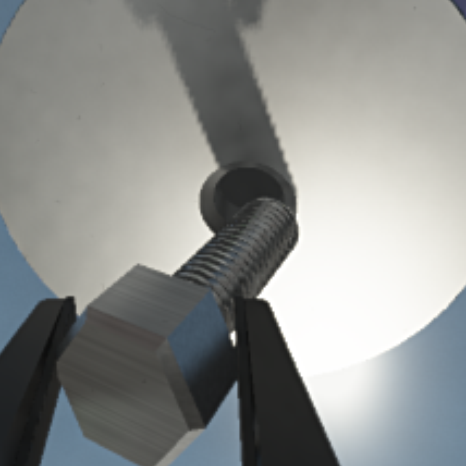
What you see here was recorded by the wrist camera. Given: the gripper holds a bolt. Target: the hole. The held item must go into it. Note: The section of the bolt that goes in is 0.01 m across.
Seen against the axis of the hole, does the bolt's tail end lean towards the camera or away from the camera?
Towards

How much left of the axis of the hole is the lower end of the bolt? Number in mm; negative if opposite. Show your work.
Leading end at (270, 226), hole at (247, 205)
Gap along the axis ≈ 1.6 mm
Pushed straight in, it lands at (270, 220)
Its miss has a component of 25.0 px right
Scale that way ≈ 6.48 px/mm
Offset = 25.0 / 6.48 = 3.9 mm
So: -3.9

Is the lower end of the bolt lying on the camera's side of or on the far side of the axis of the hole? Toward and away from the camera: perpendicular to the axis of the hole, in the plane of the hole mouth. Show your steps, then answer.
Leading end at (270, 226), hole at (247, 205)
Gap along the axis ≈ 1.6 mm
Pushed straight in, it lands at (270, 220)
Its miss has a component of 11.2 px away from the camera
Scale that way ≈ 5.59 px/mm
Offset = 11.2 / 5.59 = 2.0 mm
So: Far side

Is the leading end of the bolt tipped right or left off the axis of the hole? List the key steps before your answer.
Leading end at (270, 226)
30 mm back along its center line: (170, 338)
If it were straight, that would be at (254, 381)
The difference has a component of 90.0 px left
At about 9.25 px/mm, that's 90.0 / 9.25 = 9.7 mm
Its tail end leans asin(9.7 / 30) = 19° that way, so its leading end points right
So: Right
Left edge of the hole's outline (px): (211, 200)
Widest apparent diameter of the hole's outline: 73 px
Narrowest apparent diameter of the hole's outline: 63 px
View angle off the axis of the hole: 31 deg
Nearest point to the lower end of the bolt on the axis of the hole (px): (246, 211)
